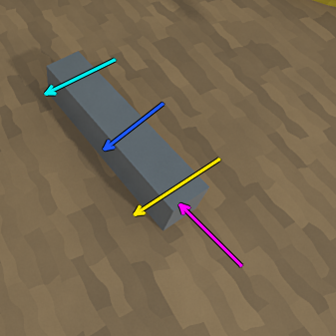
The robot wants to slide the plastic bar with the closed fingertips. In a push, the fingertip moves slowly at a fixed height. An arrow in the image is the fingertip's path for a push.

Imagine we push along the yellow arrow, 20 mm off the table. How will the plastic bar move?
It slides, and turns clockwise by about 30° (seen from above).
